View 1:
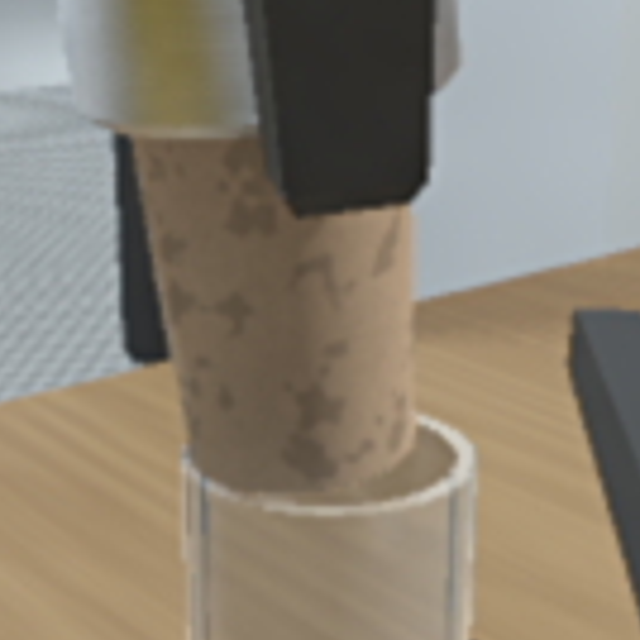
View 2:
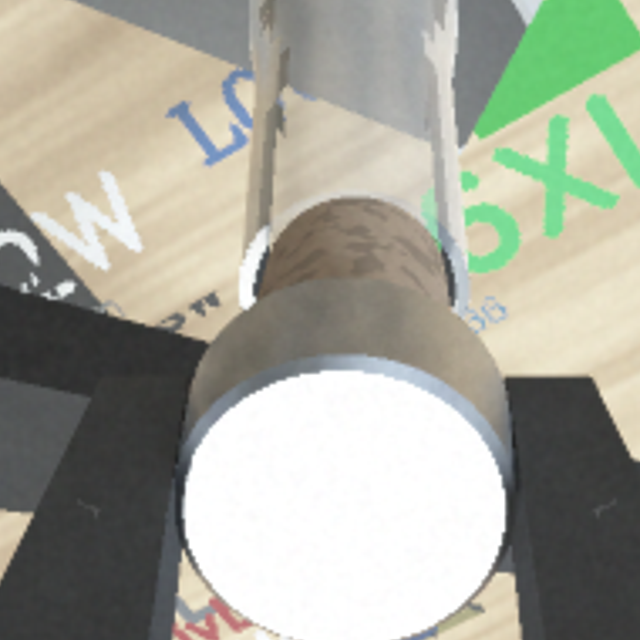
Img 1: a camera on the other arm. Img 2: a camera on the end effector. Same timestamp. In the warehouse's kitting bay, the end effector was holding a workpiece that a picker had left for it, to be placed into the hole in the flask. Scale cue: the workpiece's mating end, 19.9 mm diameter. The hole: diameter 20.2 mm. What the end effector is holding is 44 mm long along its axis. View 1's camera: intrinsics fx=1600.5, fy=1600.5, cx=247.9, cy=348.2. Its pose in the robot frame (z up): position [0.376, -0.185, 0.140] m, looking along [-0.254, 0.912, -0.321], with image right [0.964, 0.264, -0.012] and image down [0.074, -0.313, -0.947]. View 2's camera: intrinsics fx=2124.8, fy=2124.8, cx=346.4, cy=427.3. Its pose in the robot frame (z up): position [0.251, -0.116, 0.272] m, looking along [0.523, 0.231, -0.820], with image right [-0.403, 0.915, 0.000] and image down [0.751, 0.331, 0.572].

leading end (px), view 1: (301, 443)
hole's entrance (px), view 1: (328, 453)
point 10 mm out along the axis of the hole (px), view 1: (328, 332)
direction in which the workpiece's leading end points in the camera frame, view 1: [0.10, 0.93, 0.36]
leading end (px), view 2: (355, 279)
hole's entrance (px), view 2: (354, 292)
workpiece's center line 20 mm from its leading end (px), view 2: (350, 374)
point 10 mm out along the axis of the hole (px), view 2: (354, 346)
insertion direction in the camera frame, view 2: [0.00, -0.57, 0.82]
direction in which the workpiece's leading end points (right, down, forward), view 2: [0.02, -0.49, 0.87]
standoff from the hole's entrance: 1.0 mm
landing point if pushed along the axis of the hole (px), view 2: (355, 273)
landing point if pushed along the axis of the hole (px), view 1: (301, 455)
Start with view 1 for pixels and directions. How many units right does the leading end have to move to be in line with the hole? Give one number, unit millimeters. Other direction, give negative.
+2.1
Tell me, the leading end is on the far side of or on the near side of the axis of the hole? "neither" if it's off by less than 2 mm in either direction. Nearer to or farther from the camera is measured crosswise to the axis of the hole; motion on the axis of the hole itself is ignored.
neither
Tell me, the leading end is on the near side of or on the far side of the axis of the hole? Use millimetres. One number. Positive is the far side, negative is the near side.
-0.3
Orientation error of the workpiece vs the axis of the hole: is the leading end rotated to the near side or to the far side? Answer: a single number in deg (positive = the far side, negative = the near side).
+2
